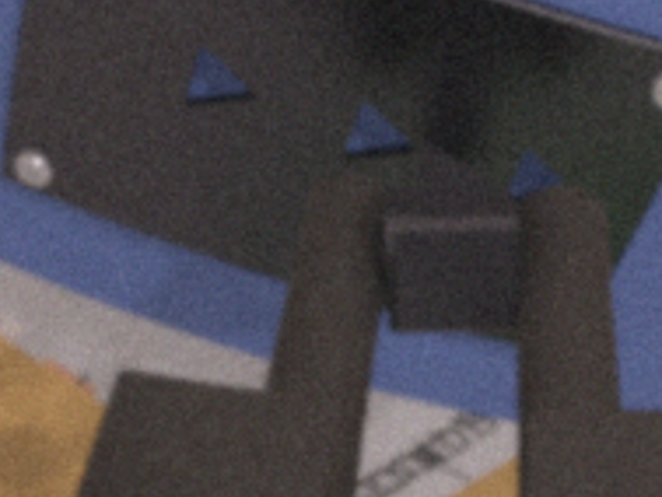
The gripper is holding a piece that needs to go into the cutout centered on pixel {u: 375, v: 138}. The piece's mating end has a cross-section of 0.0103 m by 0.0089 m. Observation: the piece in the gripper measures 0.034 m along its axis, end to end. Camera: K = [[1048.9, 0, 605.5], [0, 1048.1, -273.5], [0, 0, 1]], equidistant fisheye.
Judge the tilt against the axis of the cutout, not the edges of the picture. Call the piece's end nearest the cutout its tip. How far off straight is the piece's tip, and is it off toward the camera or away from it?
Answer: 18°, away from the camera
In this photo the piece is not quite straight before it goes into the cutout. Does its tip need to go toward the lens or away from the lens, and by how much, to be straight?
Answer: Toward the lens, 18°
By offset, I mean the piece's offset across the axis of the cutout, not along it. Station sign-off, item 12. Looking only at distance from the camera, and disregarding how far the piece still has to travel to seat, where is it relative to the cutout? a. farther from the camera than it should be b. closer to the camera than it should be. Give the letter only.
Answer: a
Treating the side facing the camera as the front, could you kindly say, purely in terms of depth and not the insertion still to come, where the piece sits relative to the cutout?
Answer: Behind it
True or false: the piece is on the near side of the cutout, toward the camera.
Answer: False
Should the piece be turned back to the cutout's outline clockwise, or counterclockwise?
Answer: clockwise
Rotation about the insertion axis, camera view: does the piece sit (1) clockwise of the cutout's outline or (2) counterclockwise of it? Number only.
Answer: 2
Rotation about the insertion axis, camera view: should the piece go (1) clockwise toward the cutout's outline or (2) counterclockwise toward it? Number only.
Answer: 1
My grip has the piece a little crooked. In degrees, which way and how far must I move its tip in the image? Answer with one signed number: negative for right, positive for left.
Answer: -3°
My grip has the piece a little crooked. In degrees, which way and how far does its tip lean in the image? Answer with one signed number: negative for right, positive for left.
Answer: 3°
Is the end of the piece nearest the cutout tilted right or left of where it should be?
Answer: left
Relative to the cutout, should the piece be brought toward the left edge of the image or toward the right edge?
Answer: It should be brought toward the left edge.
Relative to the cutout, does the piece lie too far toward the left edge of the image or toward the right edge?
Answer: It lies too far toward the right edge.
